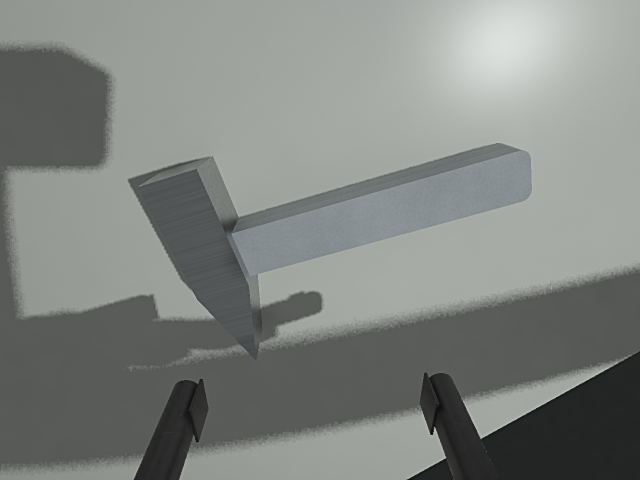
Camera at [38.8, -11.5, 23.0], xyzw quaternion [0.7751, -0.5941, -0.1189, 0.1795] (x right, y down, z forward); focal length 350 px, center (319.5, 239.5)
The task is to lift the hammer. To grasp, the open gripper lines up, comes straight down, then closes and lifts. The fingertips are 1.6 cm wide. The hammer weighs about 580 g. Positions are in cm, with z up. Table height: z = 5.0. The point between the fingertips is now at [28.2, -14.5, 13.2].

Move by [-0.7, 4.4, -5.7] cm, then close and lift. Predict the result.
It's held firmly, and lifts cleanly.

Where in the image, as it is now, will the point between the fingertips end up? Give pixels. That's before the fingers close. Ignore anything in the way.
[228, 297]

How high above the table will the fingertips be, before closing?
2.5 cm

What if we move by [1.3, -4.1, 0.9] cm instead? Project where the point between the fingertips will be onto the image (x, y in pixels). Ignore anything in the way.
[433, 405]
